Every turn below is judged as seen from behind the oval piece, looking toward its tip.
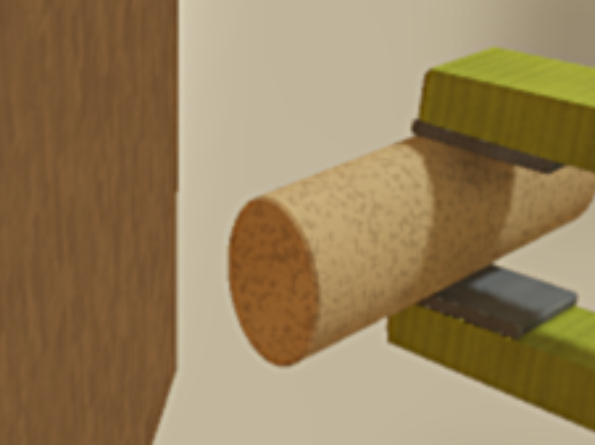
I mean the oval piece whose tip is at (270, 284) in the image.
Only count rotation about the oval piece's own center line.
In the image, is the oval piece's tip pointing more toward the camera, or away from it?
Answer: Toward
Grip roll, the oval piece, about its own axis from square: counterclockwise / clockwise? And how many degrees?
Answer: Clockwise, 14.3°
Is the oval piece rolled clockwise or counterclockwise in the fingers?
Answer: Clockwise
